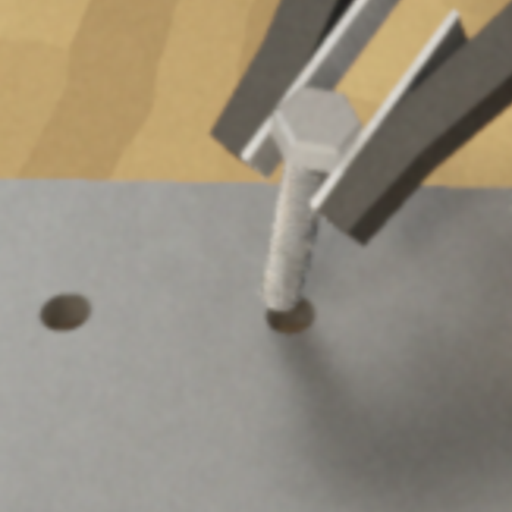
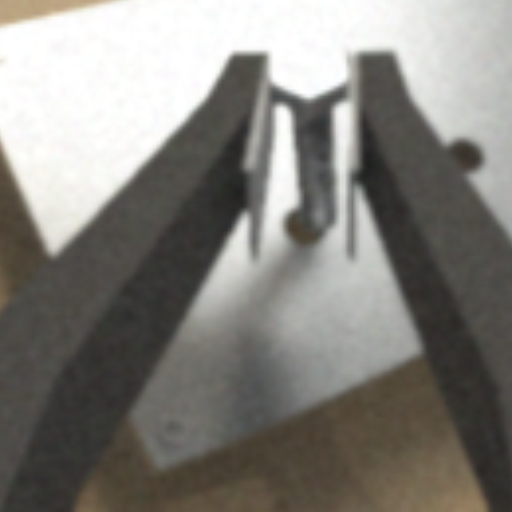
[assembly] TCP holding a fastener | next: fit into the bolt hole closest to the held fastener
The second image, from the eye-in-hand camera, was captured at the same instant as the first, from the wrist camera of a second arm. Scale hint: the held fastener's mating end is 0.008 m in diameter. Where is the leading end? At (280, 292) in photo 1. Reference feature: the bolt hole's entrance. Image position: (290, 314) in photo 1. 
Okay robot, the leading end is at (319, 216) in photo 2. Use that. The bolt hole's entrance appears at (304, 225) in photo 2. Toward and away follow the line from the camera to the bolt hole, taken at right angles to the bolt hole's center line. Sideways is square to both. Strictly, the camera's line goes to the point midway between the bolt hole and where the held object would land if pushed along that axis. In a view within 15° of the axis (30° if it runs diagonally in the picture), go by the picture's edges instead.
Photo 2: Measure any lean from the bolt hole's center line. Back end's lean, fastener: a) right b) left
b

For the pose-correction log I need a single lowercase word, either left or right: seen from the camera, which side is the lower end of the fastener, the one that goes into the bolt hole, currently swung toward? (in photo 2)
right

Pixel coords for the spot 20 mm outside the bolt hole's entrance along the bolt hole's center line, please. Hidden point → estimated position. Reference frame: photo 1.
(279, 242)

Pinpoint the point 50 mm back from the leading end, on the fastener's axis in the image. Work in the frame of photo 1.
(315, 135)

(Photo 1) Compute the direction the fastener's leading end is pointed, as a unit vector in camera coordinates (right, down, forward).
[-0.30, 0.49, 0.82]

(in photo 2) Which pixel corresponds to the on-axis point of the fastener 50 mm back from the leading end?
(309, 80)

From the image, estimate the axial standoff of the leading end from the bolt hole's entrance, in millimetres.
5 mm

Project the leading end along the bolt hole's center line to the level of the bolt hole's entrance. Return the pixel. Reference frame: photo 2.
(313, 227)

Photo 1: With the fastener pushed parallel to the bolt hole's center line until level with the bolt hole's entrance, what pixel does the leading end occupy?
(283, 310)
